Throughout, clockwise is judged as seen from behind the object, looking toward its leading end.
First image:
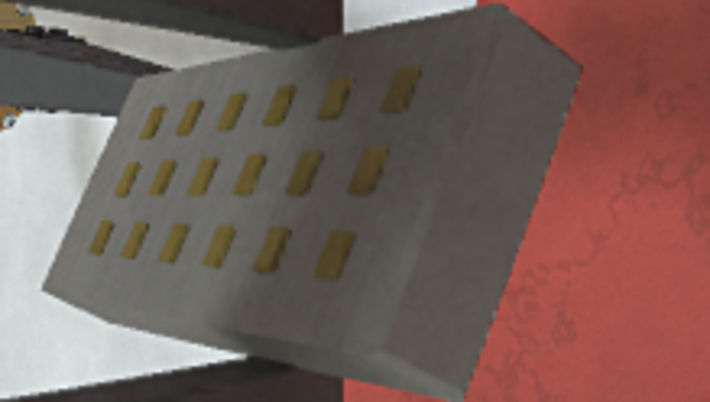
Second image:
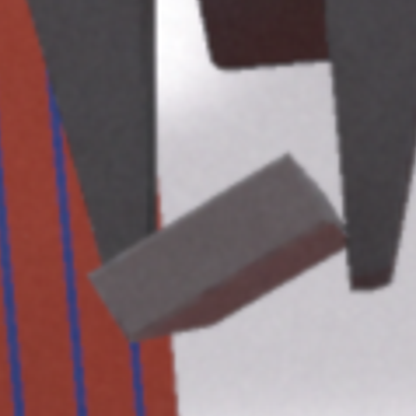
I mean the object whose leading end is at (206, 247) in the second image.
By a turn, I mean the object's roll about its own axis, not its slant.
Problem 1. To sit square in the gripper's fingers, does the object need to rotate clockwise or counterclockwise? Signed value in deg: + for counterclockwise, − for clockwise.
26
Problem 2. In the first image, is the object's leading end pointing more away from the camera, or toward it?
away
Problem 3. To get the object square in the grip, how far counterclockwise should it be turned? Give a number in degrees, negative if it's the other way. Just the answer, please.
26
